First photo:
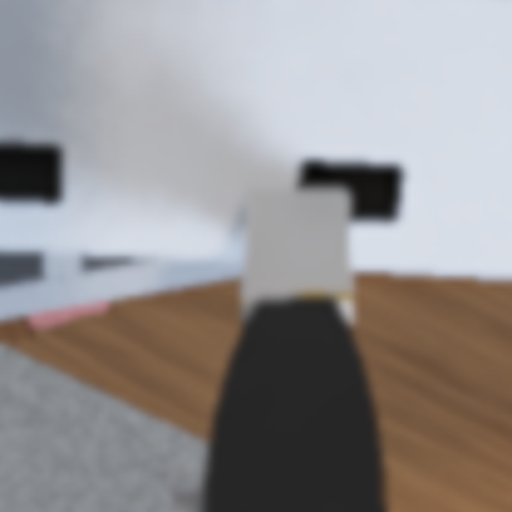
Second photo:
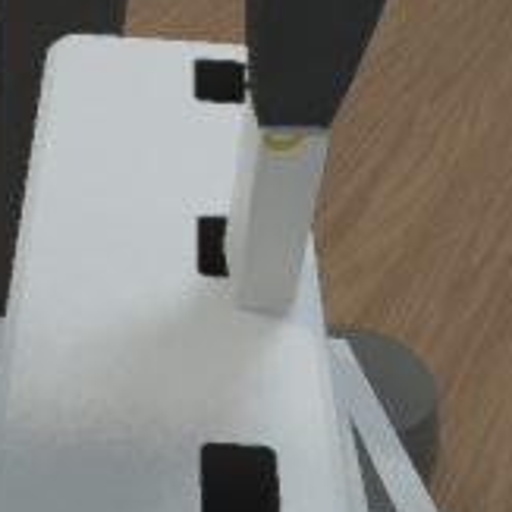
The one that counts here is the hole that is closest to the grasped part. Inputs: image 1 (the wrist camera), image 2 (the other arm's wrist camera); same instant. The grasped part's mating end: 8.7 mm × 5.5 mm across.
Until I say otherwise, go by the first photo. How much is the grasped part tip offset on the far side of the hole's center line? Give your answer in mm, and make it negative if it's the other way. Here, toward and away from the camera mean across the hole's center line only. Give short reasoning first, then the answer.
The first photo: tip at (298, 216), hole at (349, 191)
The second photo: tip at (258, 276), hole at (228, 246)
Let g be the gap along the axis, d the offset away from the first photo's camera, and s the offset to the right in the first photo
s ≈ -4.4 mm
In the first photo it looks 1.9 mm out along the axis: 0.46 g + 0.89 d + 0.02 s = 1.9
In the second photo it looks -2.3 mm out along the axis: 0.78 g + 0.13 d + 0.61 s = -2.3
Solving: g = 0.1 mm, d = 2.2 mm
=> +2.2
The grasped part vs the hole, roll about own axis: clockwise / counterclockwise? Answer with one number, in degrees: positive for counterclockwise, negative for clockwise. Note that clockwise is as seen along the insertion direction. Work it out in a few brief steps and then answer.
Across its tip, its midline runs from (249, 217) to (346, 215)
Matched to the hole, that would run from (249, 214) to (346, 219)
So it's rolled about 5° counterclockwise
=> +5
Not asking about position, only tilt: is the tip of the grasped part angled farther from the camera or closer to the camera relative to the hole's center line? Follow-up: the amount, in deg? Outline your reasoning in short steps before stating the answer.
If it were straight, the grasped part would be seen about 28° from end-on
It's seen about 29° from end-on
Its rear end leans 29 - 28 = 1° farther from the camera, so its tip points closer to the camera
=> closer, 1°
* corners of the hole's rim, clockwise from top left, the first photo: (298, 157), (406, 163), (400, 225), (293, 219)
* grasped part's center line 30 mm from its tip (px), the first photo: (296, 416)
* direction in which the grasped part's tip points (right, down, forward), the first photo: [0.03, -0.56, 0.83]
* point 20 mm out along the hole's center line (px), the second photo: (254, 58)
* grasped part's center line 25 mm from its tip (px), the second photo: (301, 31)
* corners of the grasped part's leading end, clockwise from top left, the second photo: (224, 246), (280, 247), (294, 307), (235, 306)
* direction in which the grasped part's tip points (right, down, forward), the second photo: [-0.07, 0.78, 0.62]
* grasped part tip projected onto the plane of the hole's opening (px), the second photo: (258, 277)
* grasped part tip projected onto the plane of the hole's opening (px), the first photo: (298, 215)
